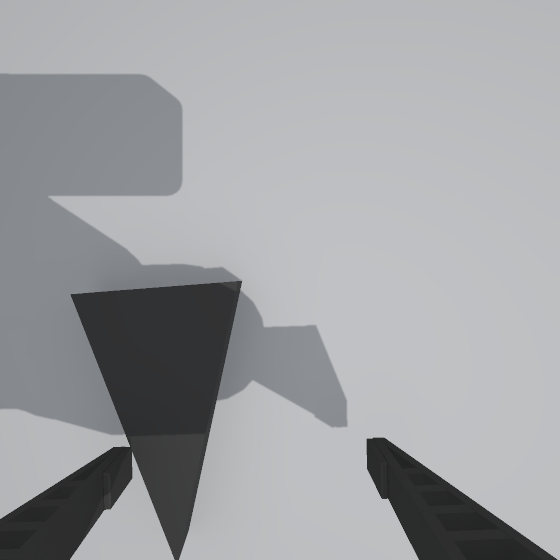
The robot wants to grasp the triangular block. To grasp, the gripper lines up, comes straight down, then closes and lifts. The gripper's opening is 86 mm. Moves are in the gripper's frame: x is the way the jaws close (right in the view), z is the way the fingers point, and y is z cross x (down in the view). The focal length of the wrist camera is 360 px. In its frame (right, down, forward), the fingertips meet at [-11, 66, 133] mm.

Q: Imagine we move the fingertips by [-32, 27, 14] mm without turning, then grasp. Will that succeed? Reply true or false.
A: true

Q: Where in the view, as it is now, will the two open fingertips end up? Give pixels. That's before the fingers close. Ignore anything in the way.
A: [66, 513] and [280, 505]
